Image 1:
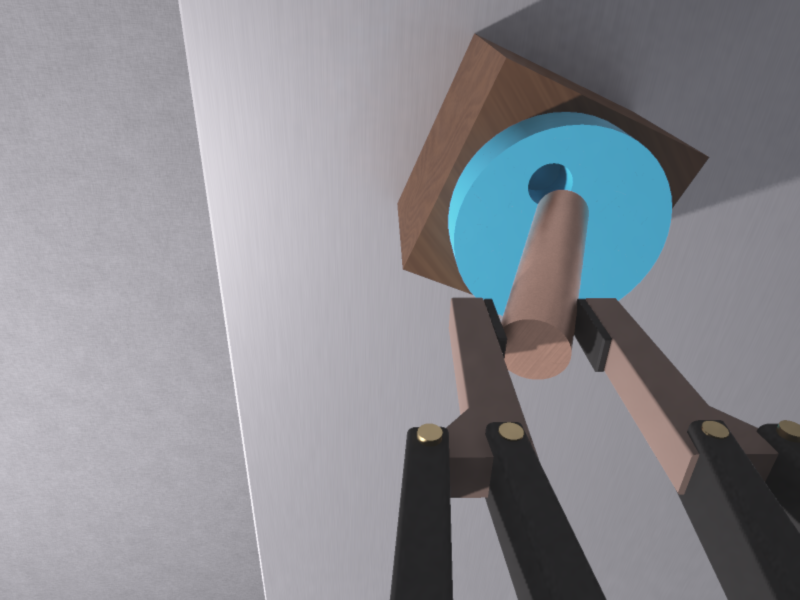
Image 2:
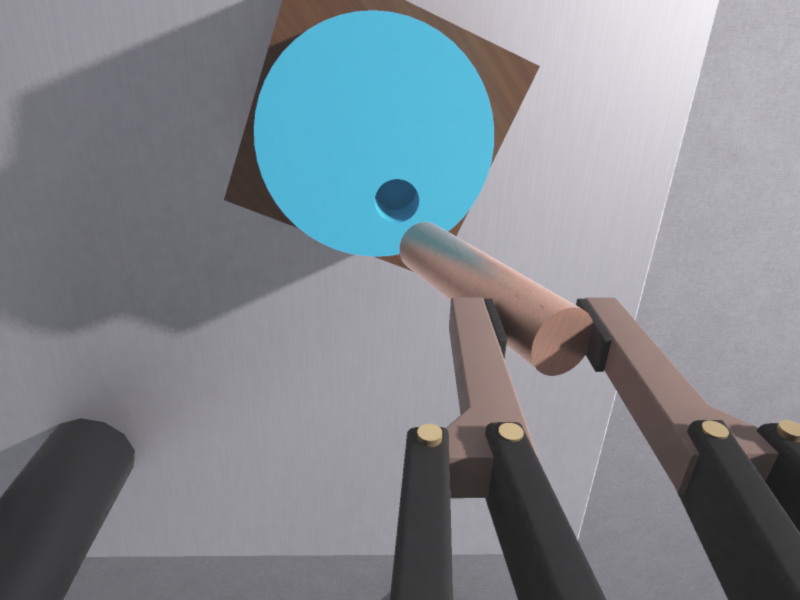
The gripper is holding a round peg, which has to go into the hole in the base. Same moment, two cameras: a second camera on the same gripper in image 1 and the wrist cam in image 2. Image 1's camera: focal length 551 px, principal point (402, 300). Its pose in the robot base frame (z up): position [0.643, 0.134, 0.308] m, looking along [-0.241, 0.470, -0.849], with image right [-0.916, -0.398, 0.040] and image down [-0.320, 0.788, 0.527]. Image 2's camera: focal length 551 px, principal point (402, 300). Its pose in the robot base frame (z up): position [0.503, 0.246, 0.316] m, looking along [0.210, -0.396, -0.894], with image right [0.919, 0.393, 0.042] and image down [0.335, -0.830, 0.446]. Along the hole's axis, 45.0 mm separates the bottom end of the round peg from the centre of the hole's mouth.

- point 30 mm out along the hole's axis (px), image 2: (399, 222)
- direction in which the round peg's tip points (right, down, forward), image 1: [0.32, -0.53, 0.78]
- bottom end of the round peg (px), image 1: (562, 214)
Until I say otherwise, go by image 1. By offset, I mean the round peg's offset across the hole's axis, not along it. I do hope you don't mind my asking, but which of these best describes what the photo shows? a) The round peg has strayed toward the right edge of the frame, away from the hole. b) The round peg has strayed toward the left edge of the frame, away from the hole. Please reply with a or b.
b
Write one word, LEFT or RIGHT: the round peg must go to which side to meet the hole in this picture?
RIGHT
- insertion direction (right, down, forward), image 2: [-0.04, -0.45, 0.89]
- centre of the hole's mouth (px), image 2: (397, 201)
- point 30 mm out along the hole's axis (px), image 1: (569, 210)
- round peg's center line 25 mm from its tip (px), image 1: (555, 243)
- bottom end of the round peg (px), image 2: (422, 246)
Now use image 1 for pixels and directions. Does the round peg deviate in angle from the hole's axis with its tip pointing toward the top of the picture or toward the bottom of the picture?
up
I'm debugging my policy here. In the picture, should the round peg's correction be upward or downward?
Downward
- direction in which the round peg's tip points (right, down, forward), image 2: [-0.39, -0.37, 0.84]
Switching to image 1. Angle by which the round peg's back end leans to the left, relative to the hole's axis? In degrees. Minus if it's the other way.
+20.7
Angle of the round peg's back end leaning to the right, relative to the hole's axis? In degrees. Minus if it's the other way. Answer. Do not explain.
-20.7
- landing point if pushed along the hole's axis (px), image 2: (415, 211)
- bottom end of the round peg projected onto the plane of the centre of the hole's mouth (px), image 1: (533, 174)
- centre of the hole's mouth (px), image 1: (550, 185)
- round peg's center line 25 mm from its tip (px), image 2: (452, 267)
